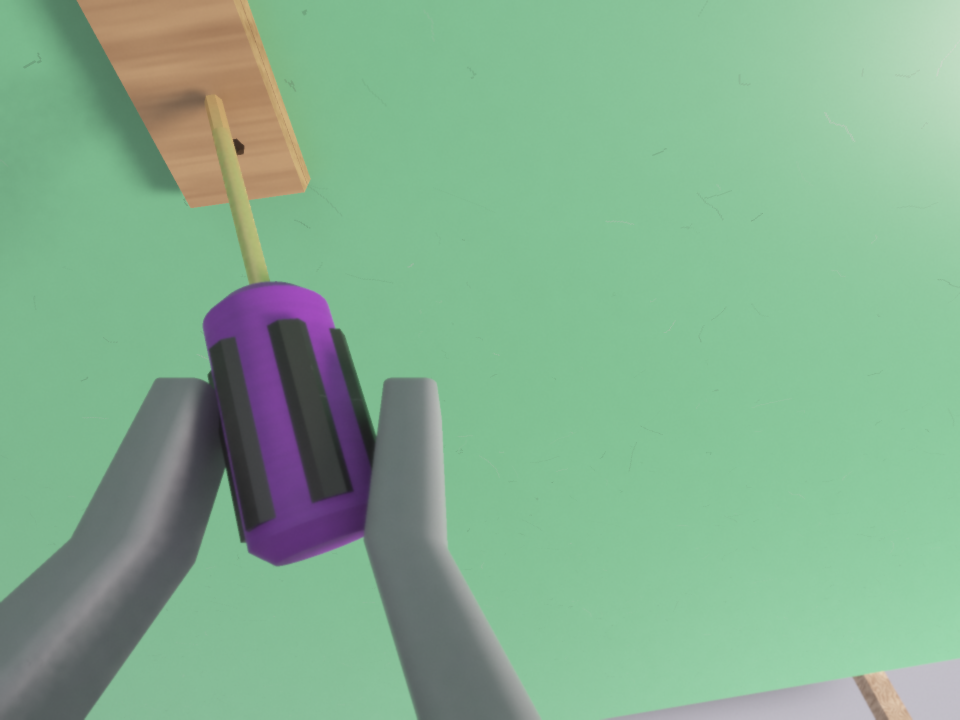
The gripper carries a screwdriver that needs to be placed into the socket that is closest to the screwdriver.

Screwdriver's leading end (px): (213, 100)
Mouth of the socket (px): (235, 147)
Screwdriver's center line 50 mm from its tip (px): (262, 294)
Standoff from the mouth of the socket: 1.8 mm
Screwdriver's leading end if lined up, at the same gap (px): (233, 150)
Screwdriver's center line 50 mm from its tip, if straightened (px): (94, 204)
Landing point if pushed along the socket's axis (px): (215, 98)

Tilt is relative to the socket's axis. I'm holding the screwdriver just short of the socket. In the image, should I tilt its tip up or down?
Down

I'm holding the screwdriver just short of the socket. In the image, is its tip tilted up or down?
Up

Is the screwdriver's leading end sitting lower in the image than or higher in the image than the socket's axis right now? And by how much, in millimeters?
Higher, 10.3 mm

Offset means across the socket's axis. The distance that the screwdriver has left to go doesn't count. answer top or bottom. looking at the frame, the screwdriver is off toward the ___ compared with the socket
top

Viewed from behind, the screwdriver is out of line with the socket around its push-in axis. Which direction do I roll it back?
Counterclockwise

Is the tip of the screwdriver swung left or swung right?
It's swung left.

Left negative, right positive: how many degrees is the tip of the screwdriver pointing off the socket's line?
-17°

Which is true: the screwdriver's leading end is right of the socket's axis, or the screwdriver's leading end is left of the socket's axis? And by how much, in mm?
Left, 0.8 mm
